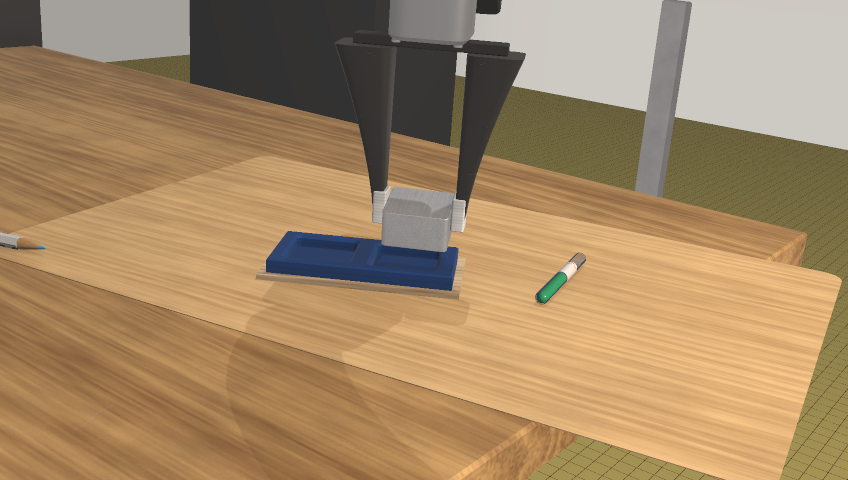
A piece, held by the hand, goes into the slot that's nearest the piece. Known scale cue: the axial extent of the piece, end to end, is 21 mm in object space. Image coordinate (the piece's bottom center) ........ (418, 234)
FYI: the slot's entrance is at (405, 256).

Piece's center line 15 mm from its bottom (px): (419, 212)
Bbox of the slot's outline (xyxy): [369, 243, 440, 270]
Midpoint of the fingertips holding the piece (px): (418, 223)
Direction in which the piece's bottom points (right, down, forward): [-0.06, 0.89, 0.44]
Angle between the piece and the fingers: 7°
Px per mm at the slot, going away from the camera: 0.6
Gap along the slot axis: 17 mm
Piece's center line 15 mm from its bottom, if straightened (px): (419, 211)
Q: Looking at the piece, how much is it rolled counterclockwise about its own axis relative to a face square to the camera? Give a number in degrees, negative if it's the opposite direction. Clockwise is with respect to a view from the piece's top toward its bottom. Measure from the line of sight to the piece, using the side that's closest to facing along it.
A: -7
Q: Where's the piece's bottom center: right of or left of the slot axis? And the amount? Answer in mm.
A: 6 mm right
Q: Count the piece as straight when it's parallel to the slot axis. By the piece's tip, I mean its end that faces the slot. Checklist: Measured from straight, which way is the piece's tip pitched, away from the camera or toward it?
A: The tip is pitched 7° away from the camera.
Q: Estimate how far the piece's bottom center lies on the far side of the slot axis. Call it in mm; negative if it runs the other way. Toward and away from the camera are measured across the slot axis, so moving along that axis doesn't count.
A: -8
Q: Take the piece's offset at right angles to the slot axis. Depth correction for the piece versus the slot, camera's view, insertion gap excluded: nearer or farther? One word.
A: farther
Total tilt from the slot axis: 7°
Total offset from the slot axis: 10 mm
